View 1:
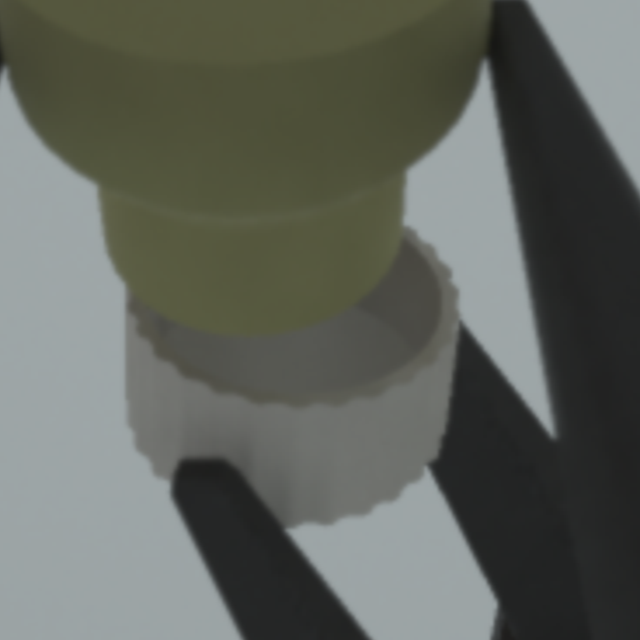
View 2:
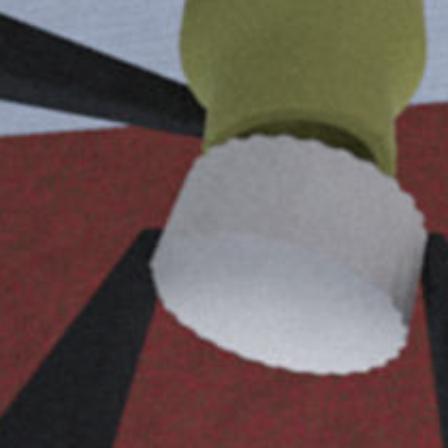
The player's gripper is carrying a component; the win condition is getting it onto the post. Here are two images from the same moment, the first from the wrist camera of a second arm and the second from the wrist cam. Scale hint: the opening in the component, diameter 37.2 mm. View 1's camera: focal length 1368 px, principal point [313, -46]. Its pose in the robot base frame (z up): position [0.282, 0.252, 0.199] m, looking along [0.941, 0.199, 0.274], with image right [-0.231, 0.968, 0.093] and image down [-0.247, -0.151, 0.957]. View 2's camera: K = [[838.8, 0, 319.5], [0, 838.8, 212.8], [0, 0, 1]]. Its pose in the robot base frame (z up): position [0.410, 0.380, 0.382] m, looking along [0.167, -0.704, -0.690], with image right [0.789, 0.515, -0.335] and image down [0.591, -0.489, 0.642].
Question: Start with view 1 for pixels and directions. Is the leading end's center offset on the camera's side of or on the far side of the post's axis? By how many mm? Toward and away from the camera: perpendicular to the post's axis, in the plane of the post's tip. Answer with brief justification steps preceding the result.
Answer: View 1: leading end at [293, 287], post at [254, 216]
View 2: leading end at [304, 218], post at [298, 172]
Let g be the gap along the axis, d the offset away from view 1's camera, and s the offset to the right in view 1
s ≈ 4.6 mm
In view 1 it looks 9.0 mm out along the axis: 0.67 g - 0.74 d + 0.02 s = 9.0
In view 2 it looks 7.8 mm out along the axis: 0.79 g + 0.17 d - 0.59 s = 7.8
Solving: g = 13.3 mm, d = 0.0 mm
Answer: 0.0 mm

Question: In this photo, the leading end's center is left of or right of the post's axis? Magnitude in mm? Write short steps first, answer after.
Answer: Leading end at [293, 287], post at [254, 216]
Gap along the axis ≈ 13.3 mm
Pushed straight on, it lands at [293, 215]
Its miss has a component of 38.9 px right
Scale that way ≈ 8.41 px/mm
Offset = 38.9 / 8.41 = 4.6 mm
Answer: 4.6 mm right

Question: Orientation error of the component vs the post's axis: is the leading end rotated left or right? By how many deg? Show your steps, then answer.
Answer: Leading end at [293, 287]
10 mm back along its center line: [289, 350]
If it were straight, that would be at [294, 338]
The difference has a component of 5.3 px left
At about 7.78 px/mm, that's 5.3 / 7.78 = 0.7 mm
Its tail end leans asin(0.7 / 10) = 4° that way, so its leading end points right
Answer: 4 degrees right

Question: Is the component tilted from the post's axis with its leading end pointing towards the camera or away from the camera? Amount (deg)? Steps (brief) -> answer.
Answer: Leading end at [293, 287]
10 mm back along its center line: [289, 350]
If it were straight, that would be at [294, 338]
The difference has a component of 13.6 px towards the camera
At about 6.46 px/mm, that's 13.6 / 6.46 = 2.1 mm
Its tail end leans asin(2.1 / 10) = 12° that way, so its leading end points away from the camera
Answer: 12 degrees away
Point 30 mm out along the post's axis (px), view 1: [260, 371]
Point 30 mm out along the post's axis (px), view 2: [293, 317]
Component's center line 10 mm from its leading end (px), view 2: [289, 267]
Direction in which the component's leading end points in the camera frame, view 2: [0.24, -0.79, 0.56]
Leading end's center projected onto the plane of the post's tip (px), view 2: [306, 157]
